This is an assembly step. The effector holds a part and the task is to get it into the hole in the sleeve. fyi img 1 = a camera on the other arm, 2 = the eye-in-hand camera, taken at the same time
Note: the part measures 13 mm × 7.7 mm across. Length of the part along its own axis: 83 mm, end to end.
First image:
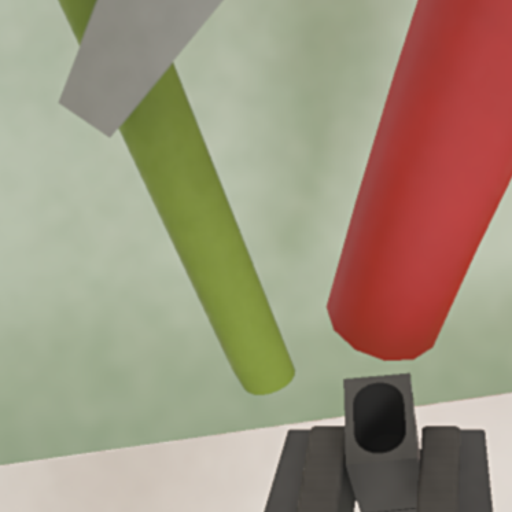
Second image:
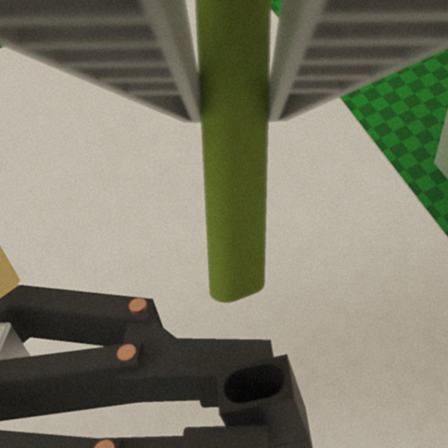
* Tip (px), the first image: (262, 367)
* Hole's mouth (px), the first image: (379, 417)
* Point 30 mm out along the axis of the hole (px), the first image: (354, 292)
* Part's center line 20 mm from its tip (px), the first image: (211, 248)
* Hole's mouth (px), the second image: (253, 383)
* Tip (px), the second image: (237, 287)
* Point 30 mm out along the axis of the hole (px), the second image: (215, 295)
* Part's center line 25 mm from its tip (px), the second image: (236, 190)
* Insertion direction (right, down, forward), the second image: [0.25, 0.73, 0.64]
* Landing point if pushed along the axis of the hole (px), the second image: (252, 326)
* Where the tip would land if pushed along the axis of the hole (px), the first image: (283, 420)
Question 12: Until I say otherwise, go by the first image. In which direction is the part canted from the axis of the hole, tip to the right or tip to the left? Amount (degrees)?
3° right
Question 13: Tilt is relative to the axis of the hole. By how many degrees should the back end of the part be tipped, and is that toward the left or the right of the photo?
3°, toward the right.
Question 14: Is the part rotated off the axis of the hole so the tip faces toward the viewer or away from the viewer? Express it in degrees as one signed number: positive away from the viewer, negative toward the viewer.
-16
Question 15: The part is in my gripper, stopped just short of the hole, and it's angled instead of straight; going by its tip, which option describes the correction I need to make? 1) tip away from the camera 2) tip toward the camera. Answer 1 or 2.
1
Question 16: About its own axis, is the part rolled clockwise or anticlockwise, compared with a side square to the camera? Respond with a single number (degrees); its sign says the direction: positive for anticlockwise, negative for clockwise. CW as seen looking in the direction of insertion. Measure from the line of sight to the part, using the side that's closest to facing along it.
6
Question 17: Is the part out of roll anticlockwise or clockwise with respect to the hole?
Anticlockwise
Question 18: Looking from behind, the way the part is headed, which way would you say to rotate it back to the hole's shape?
Clockwise.
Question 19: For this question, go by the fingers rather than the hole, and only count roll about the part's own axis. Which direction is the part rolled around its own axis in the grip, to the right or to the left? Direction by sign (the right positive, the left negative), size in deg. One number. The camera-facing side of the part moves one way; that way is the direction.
28
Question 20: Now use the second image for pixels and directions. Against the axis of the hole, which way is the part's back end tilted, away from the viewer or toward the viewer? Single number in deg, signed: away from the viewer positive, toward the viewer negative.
3
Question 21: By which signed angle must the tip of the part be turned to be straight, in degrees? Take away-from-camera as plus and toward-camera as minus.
+3°
